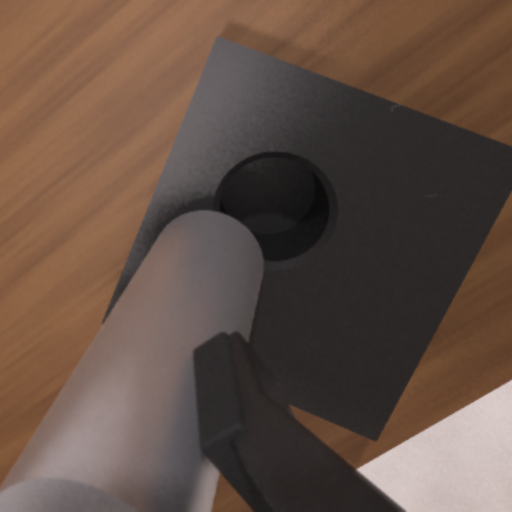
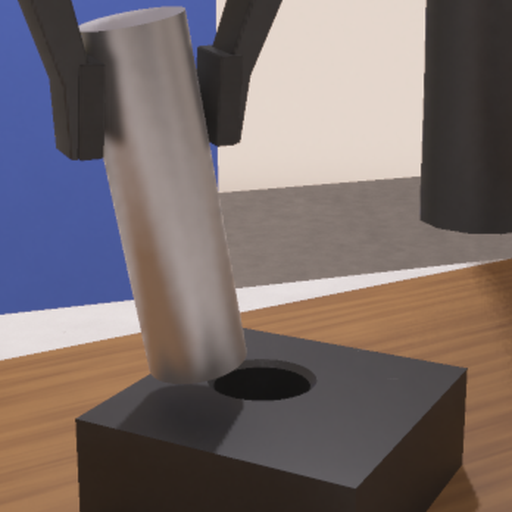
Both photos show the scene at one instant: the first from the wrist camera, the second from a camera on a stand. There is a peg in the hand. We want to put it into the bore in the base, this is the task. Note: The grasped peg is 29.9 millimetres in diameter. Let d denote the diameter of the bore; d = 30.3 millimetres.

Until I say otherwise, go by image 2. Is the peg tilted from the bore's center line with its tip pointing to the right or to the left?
right

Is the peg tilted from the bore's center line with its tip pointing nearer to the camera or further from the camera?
further

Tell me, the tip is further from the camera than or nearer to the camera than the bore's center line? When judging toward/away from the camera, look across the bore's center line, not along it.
nearer

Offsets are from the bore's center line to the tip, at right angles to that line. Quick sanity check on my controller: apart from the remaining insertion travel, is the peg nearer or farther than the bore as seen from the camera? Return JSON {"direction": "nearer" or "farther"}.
{"direction": "nearer"}
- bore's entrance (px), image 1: (274, 211)
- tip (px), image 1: (207, 262)
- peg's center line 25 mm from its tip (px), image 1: (190, 304)
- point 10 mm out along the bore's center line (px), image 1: (277, 220)
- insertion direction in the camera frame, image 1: [0.18, -0.18, 0.97]
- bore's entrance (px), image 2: (261, 379)
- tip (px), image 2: (197, 359)
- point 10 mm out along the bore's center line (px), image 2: (261, 348)
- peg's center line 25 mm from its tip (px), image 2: (183, 284)
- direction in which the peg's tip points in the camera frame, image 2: [0.17, 0.92, 0.35]
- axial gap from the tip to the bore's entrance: 10.3 mm
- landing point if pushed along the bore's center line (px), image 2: (198, 391)
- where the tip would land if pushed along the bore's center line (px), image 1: (208, 251)
